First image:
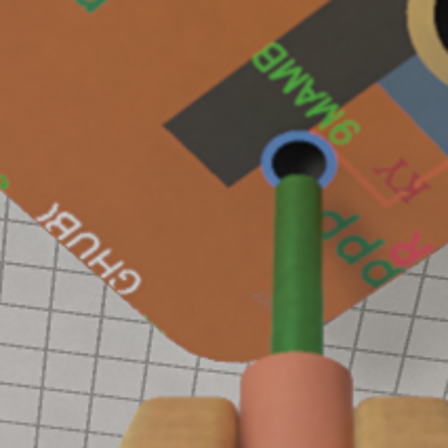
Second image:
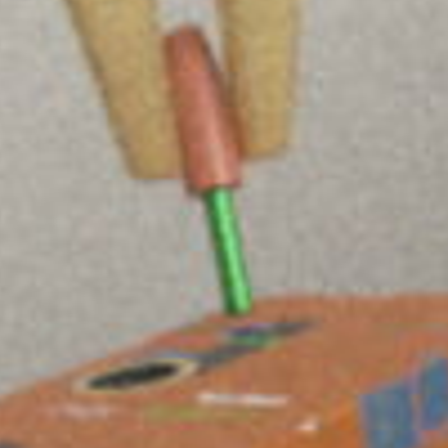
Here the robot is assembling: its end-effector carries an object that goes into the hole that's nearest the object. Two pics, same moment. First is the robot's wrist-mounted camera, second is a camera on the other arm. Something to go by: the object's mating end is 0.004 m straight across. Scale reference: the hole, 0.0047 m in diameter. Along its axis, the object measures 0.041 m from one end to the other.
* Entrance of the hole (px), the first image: [299, 163]
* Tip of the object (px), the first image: [298, 184]
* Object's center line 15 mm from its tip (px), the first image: [297, 346]
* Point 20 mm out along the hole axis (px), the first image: [295, 324]
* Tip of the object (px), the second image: [240, 315]
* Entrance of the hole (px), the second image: [243, 331]
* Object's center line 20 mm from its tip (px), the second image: [212, 176]
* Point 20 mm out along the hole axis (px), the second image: [221, 190]
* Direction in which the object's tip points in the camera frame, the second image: [0.19, 0.98, -0.02]
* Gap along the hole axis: 2.2 mm
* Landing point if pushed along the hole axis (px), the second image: [242, 330]
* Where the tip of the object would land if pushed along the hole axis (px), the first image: [299, 168]

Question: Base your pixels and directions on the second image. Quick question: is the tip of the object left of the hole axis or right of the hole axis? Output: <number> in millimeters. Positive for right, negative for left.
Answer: -0.1

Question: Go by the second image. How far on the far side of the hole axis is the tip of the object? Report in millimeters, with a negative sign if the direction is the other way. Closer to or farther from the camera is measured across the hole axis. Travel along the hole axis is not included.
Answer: 0.6

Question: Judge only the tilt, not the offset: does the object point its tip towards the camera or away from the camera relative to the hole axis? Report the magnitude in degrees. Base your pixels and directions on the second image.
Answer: 17° towards

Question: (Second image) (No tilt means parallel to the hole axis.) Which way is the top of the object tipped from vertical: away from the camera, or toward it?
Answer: away

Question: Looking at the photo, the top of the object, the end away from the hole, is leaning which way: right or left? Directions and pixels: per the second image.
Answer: left

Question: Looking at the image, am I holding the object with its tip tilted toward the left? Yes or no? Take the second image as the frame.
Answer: No
